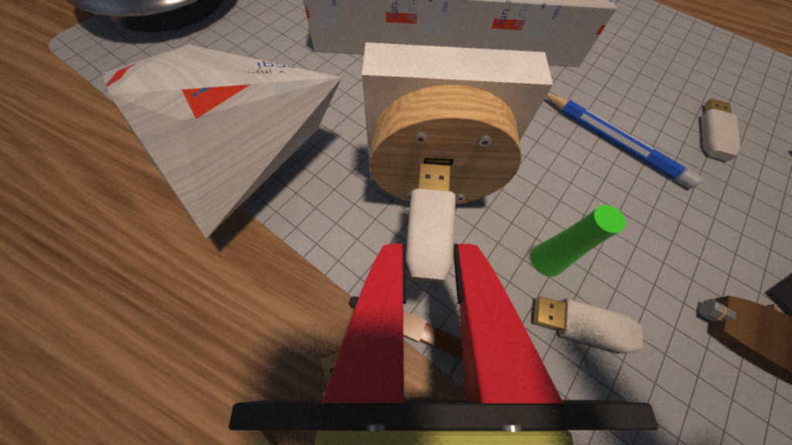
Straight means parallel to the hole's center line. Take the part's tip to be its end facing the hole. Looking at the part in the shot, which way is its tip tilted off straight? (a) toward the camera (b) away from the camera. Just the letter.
a
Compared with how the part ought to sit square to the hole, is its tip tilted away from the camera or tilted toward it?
Toward it
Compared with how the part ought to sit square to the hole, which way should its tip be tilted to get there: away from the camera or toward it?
Away from the camera
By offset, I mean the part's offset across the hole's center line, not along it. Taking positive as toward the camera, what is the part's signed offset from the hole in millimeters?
+4.1 mm
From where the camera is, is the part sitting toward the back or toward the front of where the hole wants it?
front
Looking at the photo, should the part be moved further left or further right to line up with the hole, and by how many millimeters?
Further right, 1.6 mm
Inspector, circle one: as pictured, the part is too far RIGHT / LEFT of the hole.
Left
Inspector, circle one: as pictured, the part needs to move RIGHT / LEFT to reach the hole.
Right
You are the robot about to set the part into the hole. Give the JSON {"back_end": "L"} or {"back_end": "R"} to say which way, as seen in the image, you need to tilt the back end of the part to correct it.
{"back_end": "R"}
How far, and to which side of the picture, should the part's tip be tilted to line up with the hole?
4.2° to the left
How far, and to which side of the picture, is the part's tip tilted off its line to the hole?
4.2° to the right
